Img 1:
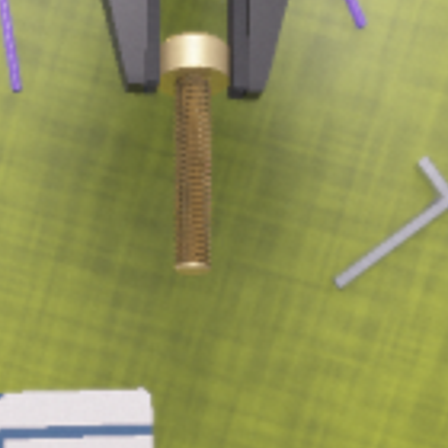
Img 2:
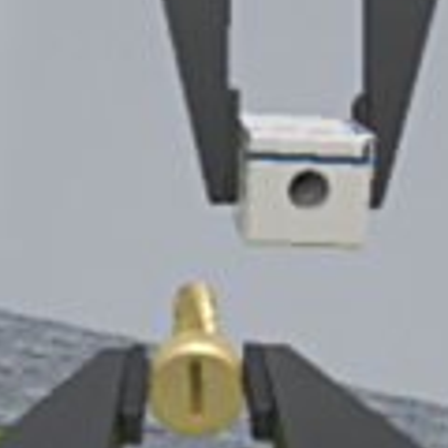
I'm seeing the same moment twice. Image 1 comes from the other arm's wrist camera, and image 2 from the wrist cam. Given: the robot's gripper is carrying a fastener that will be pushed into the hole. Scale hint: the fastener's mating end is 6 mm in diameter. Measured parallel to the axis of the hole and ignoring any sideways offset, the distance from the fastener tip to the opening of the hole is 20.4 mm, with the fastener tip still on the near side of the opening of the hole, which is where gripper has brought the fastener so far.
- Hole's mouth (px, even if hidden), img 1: (71, 397)
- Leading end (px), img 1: (192, 270)
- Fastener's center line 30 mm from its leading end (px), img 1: (193, 82)
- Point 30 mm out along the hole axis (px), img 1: (64, 183)
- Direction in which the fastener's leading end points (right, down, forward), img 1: [-0.01, 1.00, -0.08]
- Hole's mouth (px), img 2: (309, 190)
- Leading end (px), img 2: (194, 300)
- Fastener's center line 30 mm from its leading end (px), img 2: (195, 375)
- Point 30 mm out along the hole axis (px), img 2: (341, 233)
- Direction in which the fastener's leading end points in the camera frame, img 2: [-0.07, -0.30, 0.95]
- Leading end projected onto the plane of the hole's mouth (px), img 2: (188, 264)
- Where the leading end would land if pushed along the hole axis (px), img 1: (197, 402)
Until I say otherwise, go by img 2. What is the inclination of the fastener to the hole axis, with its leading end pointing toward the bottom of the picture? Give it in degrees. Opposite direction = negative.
0
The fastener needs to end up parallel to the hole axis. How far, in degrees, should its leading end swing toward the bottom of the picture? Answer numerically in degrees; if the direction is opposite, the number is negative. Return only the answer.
0
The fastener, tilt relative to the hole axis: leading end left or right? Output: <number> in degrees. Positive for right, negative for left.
2
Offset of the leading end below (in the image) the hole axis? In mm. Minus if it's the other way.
12
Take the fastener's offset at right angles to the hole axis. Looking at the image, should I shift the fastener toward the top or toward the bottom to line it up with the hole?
Shift it toward the top of the image.
